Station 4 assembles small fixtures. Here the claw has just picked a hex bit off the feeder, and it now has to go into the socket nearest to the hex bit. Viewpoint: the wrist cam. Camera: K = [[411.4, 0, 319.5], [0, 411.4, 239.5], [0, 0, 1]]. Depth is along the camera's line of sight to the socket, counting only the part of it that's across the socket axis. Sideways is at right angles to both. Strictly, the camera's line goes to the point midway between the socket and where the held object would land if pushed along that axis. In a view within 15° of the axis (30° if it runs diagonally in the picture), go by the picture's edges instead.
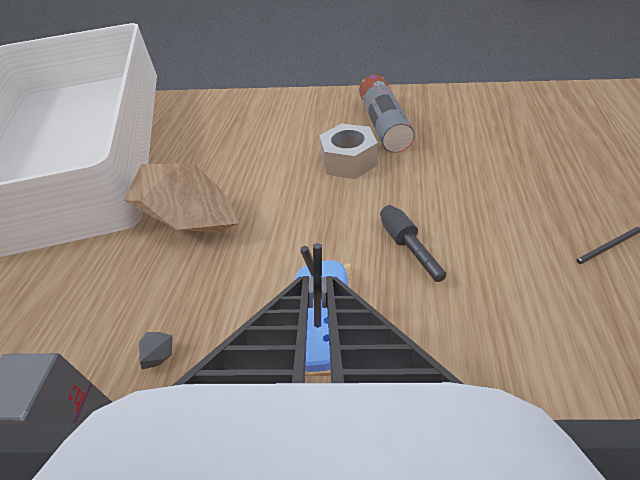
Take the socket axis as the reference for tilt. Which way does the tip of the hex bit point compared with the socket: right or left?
Left

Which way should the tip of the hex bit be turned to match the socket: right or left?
Right

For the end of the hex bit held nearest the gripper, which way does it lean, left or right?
right

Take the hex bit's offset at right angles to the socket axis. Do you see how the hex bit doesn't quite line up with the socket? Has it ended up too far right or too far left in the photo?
It's ended up too far left.

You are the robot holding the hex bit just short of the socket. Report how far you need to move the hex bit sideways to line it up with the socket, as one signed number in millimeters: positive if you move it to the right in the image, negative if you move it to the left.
+0.9 mm

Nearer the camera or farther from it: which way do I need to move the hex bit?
Nearer the camera.

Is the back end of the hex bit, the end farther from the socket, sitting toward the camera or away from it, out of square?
Away from it

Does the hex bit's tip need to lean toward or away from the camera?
It needs to lean away from the camera.

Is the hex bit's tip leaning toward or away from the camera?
It's leaning toward the camera.
